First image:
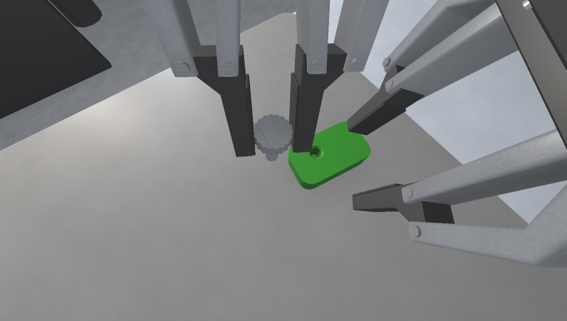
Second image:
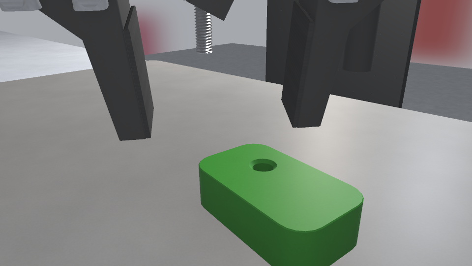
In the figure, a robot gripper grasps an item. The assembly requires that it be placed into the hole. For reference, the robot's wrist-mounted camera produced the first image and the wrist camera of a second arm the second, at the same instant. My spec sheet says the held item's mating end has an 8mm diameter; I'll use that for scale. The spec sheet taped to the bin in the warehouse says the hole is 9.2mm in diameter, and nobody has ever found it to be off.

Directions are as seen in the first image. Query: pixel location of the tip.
(271,155)

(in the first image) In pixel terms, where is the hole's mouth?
(316,152)

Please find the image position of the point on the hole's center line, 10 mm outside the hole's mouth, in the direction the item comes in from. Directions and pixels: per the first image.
(317,147)

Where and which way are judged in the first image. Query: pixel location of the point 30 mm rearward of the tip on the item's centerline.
(273,132)

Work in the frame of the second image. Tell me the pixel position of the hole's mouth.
(263,164)

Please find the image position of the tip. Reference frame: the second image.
(204,52)

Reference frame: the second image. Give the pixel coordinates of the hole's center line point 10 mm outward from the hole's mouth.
(263,143)

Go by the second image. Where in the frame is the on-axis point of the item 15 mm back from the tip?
(203,19)

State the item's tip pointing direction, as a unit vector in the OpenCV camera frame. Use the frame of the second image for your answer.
[-0.01, 0.89, 0.45]

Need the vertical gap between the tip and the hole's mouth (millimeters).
44.0 mm

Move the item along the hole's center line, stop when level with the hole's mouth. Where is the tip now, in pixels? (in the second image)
(208,138)

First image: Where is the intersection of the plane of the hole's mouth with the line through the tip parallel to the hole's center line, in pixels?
(275,175)

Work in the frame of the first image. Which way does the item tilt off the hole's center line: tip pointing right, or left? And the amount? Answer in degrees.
left, 4.9°

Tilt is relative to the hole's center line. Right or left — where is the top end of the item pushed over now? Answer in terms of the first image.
It is pushed over to the right.

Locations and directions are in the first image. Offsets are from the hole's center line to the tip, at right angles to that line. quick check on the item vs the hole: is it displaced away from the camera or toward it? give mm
toward the camera, 25.3 mm

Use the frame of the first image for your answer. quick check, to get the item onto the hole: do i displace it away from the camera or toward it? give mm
away from the camera, 25.3 mm

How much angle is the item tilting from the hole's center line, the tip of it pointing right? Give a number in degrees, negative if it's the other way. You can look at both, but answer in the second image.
-1.4
